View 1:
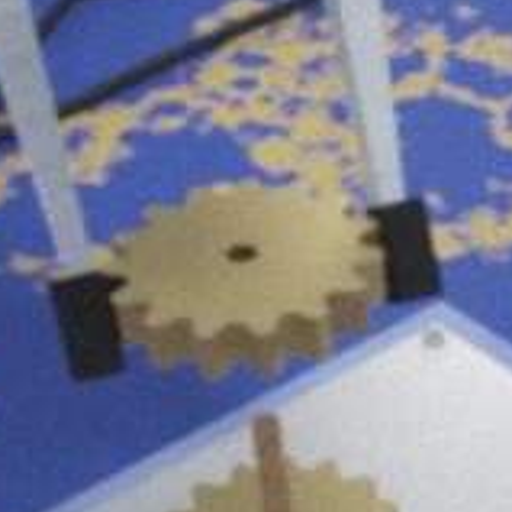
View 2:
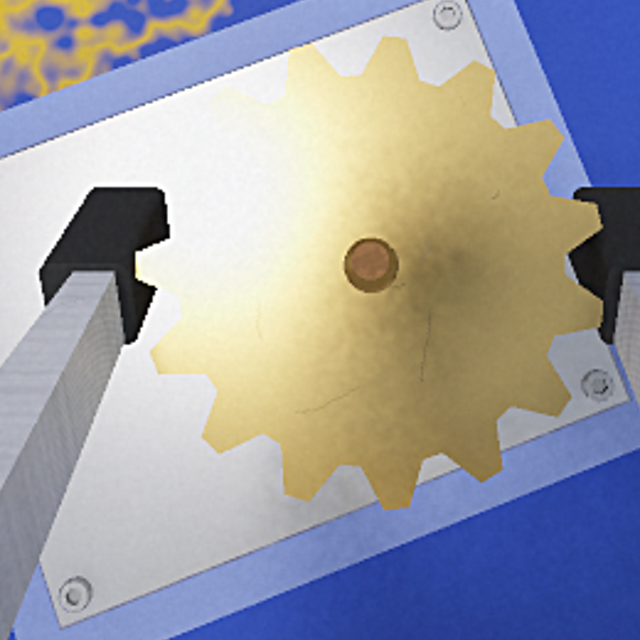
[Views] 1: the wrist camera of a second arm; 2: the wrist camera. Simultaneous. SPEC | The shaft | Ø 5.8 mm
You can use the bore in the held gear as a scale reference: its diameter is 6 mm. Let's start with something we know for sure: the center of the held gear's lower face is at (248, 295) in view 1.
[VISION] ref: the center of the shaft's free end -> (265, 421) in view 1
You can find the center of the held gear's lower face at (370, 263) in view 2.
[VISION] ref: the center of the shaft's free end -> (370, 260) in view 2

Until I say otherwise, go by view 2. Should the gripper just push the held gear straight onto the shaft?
Yes. It's lined up and straight, so guide it straight on.
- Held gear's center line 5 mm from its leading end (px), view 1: (245, 272)
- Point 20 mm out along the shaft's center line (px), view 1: (253, 337)
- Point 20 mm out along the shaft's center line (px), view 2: (370, 262)
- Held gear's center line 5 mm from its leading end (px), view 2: (371, 264)
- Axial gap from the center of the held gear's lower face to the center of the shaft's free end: 29.4 mm
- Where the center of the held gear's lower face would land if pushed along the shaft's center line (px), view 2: (370, 261)
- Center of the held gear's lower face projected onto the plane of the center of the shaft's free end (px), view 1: (265, 421)
